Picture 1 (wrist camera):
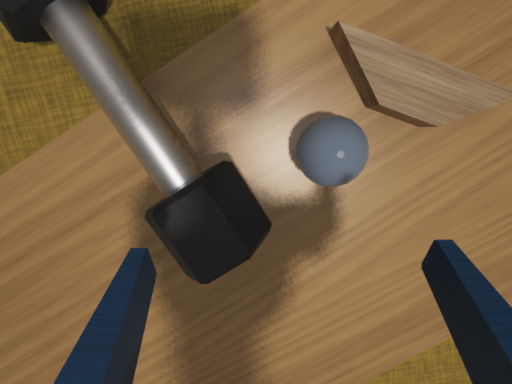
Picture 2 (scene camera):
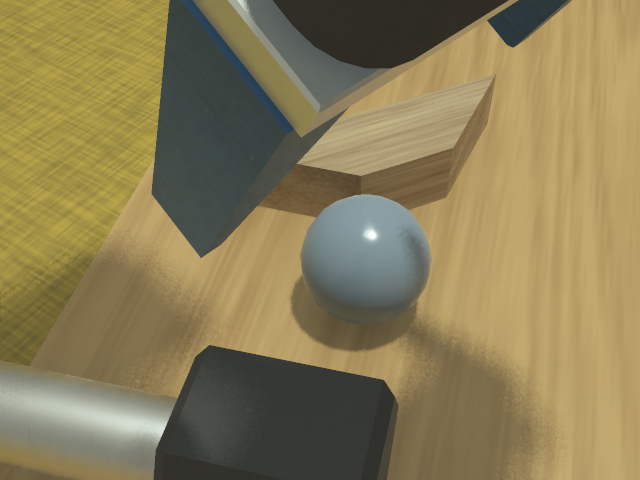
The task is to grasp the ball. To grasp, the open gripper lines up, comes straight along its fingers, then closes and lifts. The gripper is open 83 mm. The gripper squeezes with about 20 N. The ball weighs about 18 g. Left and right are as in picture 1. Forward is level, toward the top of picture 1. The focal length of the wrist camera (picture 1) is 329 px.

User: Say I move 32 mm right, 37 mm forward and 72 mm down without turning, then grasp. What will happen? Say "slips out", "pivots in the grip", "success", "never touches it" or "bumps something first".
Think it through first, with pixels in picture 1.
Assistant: Open fingertips: [256, 130] and [423, 125]
Their height above the table: 32 mm
Way in: clear.
The fingers overlap it by 11 mm from their tips.
They meet a corner or a slope.
That's too steep for friction to hold.
Answer: slips out
